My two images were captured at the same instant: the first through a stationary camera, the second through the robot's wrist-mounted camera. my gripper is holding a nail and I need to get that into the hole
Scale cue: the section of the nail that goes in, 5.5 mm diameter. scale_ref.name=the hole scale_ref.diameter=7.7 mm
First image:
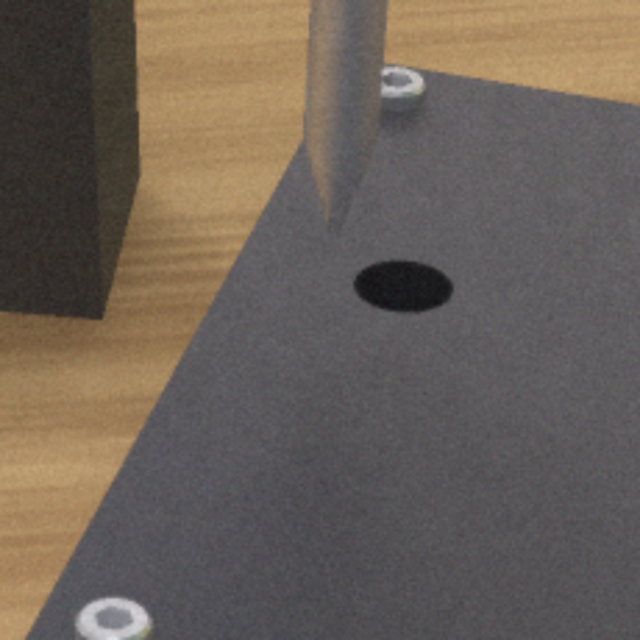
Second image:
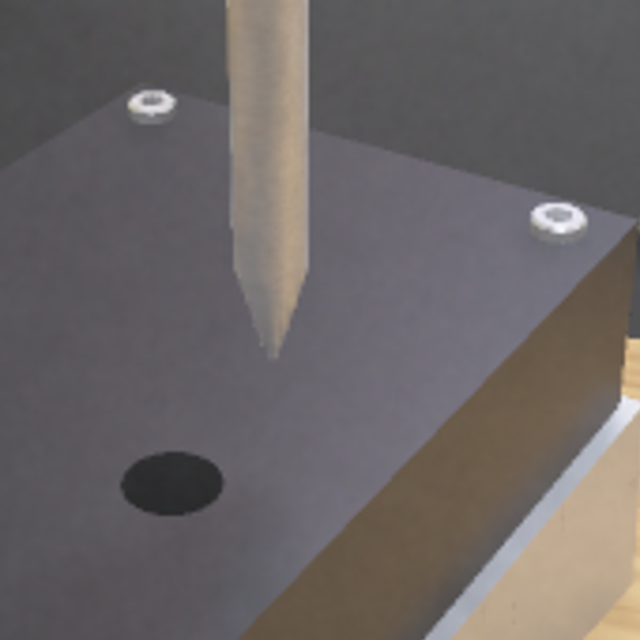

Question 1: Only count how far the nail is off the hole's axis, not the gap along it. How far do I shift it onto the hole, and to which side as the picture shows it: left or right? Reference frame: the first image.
5.5 mm to the right
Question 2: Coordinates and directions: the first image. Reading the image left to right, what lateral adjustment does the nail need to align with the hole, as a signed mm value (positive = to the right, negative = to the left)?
+5.5 mm
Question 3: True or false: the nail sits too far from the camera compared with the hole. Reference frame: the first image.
False
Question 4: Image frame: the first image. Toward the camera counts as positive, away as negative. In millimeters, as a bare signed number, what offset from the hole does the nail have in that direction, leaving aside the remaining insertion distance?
6.9
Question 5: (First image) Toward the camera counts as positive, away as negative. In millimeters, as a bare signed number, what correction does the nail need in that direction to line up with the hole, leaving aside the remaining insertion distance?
-6.9
